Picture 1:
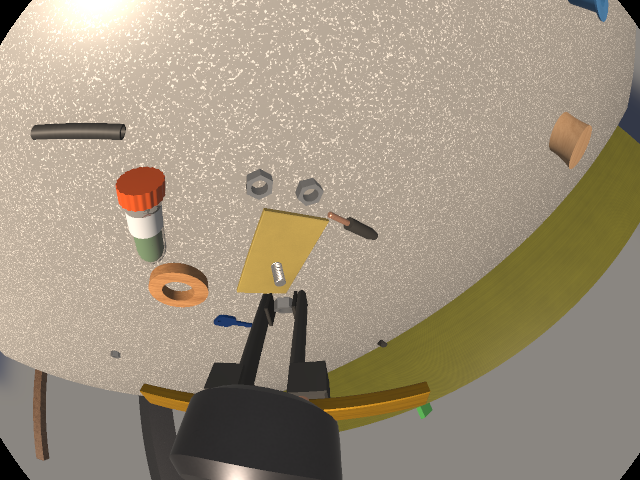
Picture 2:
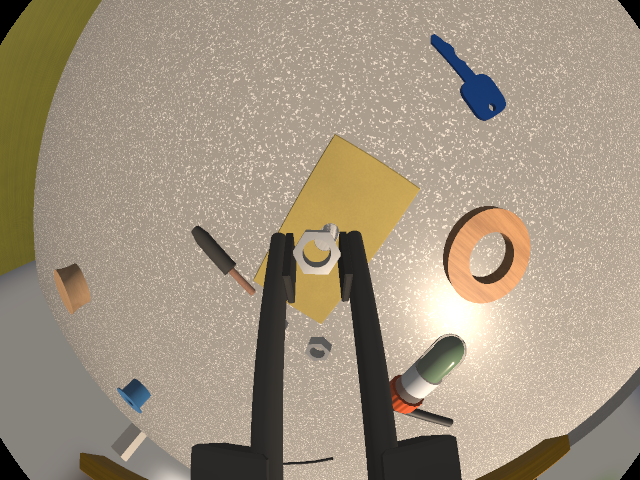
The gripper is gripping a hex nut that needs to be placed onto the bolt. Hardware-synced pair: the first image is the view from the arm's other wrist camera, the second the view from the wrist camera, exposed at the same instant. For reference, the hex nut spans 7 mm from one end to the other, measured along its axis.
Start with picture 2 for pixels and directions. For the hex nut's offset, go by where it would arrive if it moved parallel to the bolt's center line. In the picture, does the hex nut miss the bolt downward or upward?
It misses upward in the picture.

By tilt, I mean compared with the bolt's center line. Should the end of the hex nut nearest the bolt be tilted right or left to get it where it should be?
right

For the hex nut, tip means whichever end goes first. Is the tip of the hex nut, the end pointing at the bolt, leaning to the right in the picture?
No

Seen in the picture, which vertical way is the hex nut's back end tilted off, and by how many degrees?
Up, 7°

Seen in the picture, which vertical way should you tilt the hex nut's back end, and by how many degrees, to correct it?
Down, 7°
